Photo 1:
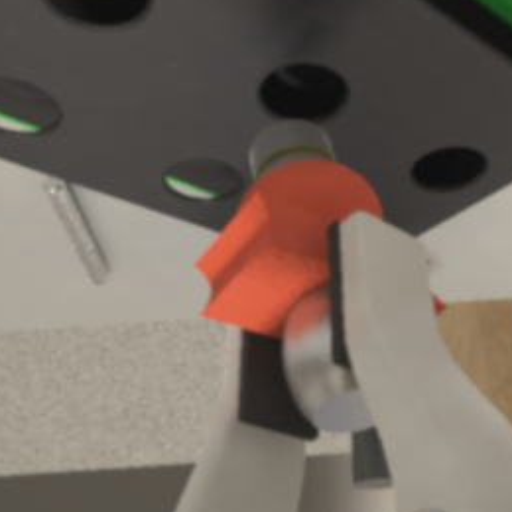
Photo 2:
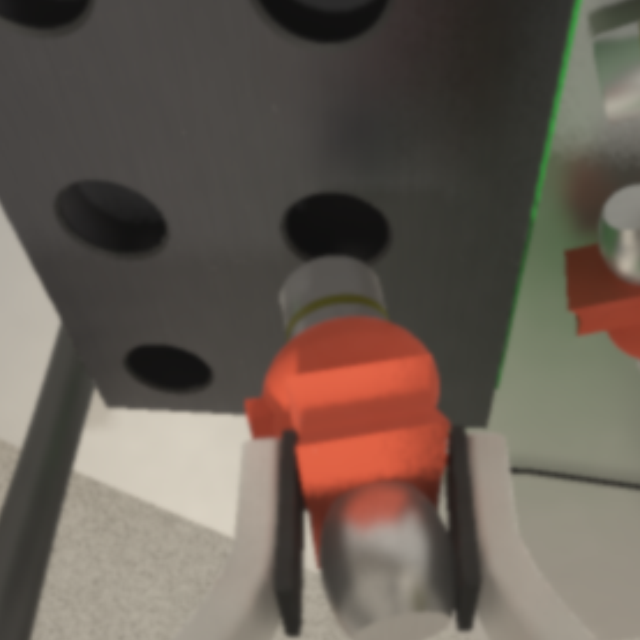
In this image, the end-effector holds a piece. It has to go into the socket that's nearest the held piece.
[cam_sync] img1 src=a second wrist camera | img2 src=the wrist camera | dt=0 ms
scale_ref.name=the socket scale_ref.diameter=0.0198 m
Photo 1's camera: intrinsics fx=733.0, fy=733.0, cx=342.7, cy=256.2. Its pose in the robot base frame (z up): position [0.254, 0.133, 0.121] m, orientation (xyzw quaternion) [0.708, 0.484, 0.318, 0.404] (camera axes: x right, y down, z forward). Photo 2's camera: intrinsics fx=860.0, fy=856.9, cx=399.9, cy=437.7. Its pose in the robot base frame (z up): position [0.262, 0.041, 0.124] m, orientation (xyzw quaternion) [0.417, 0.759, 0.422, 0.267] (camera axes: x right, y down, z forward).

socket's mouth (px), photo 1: (303, 96)
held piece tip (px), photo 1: (289, 150)
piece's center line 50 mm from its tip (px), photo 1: (338, 344)
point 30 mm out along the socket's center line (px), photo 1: (308, 208)
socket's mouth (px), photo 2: (336, 234)
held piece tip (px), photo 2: (329, 289)
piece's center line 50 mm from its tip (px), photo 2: (384, 547)
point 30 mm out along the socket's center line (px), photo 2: (320, 363)
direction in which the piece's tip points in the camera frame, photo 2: [-0.20, -0.84, 0.50]
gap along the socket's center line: 17.7 mm
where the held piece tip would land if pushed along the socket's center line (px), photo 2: (338, 215)
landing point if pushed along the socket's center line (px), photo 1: (287, 86)
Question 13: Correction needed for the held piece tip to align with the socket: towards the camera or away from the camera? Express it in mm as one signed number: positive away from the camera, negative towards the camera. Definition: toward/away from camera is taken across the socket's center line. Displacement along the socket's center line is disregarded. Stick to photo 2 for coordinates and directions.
5.0
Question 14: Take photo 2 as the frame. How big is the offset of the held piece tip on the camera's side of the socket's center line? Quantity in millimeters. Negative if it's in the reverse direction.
5.0
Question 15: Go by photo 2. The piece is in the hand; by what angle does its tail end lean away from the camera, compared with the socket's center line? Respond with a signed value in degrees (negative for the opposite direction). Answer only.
-3
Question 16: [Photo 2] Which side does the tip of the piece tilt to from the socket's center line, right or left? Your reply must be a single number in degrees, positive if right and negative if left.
-14
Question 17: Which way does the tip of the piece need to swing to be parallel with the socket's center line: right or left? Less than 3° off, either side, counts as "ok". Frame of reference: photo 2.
right
